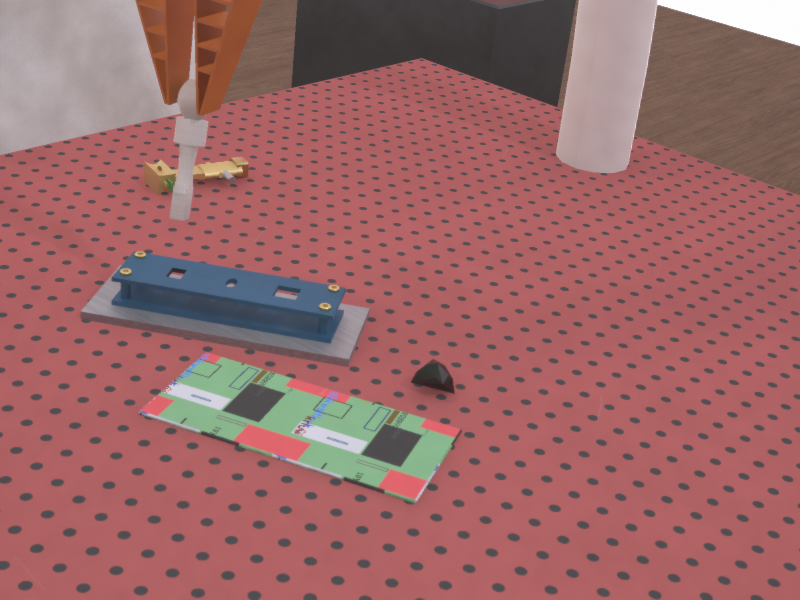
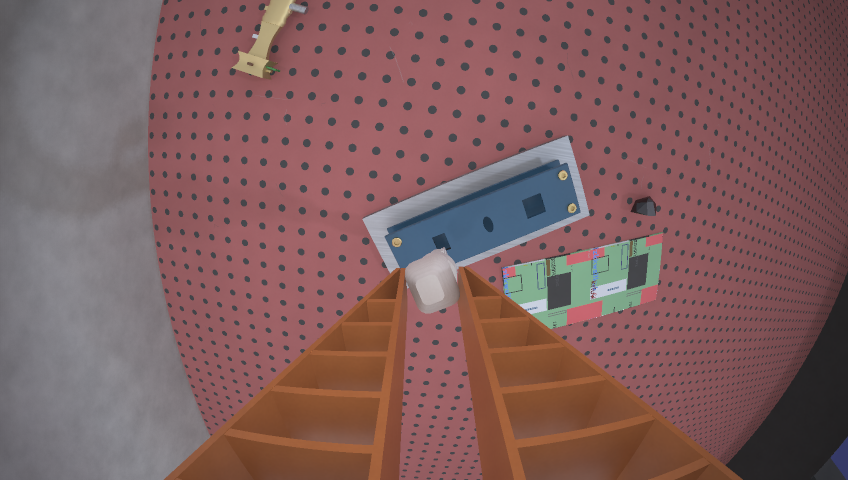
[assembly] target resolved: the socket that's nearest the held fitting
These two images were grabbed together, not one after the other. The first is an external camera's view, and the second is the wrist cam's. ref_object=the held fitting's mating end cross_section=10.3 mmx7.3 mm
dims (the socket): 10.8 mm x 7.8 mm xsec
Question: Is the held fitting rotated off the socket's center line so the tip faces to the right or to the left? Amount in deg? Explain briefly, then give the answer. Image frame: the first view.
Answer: Tip at (179, 218)
50 mm back along its center line: (192, 120)
If it were straight, that would be at (181, 125)
The difference has a component of 10.7 px to the right
At about 2.06 px/mm, that's 10.7 / 2.06 = 5.2 mm
Its back end leans asin(5.2 / 50) = 6° that way, so its tip points to the left
Answer: Left, 6°
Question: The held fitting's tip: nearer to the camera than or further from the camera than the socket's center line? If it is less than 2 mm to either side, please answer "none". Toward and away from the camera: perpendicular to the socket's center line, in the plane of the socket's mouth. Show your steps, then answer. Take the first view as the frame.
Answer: The first view: tip at (179, 218), socket at (176, 273)
The second view: tip at (441, 259), socket at (441, 243)
Let g be the gap along the axis, d the offset away from the first view's camera, and s the offset to the right in the first view
s ≈ 0.7 mm
In the first view it looks 27.6 mm out along the axis: 0.89 g + 0.46 d = 27.6
In the second view it looks 7.9 mm out along the axis: 0.37 g - 0.79 d - 0.49 s = 7.9
Solving: g = 29.3 mm, d = 3.3 mm
Answer: Further
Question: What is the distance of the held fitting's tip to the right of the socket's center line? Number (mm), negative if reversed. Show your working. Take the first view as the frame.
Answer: Tip at (179, 218), socket at (176, 273)
Gap along the axis ≈ 29.4 mm
Pushed straight in, it lands at (177, 270)
Its miss has a component of 1.3 px to the right
Scale that way ≈ 1.97 px/mm
Offset = 1.3 / 1.97 = 0.7 mm
Answer: 0.7
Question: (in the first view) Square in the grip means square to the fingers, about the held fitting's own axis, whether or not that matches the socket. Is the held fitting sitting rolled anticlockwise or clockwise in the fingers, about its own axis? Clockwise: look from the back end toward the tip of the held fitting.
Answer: Anticlockwise
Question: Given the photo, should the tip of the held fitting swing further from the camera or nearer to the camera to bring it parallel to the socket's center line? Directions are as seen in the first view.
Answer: Further
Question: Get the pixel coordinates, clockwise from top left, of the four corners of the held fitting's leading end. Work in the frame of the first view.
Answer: (169, 218), (175, 216), (188, 218), (183, 220)
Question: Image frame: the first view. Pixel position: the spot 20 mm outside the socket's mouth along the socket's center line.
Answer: (177, 238)
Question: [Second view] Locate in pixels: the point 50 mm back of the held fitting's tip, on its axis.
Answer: (434, 277)
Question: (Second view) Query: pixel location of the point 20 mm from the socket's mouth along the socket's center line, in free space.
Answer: (443, 256)
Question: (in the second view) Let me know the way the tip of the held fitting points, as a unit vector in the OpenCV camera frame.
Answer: [0.10, -0.09, 0.99]
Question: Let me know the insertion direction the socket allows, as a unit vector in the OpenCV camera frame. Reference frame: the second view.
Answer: [0.00, -0.37, 0.93]
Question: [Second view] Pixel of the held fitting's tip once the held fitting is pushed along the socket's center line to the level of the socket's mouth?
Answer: (438, 238)
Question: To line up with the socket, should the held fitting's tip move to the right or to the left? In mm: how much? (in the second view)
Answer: Right, 1.2 mm
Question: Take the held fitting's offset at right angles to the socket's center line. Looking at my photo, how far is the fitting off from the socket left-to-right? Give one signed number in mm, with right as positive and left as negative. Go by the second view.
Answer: -1.2 mm
